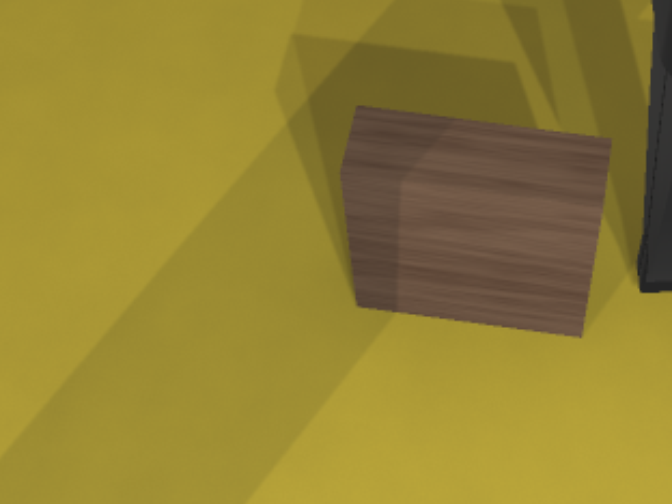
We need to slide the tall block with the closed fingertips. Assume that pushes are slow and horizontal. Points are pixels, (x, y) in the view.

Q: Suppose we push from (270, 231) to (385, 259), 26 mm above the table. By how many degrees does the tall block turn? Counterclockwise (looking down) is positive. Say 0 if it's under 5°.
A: 11
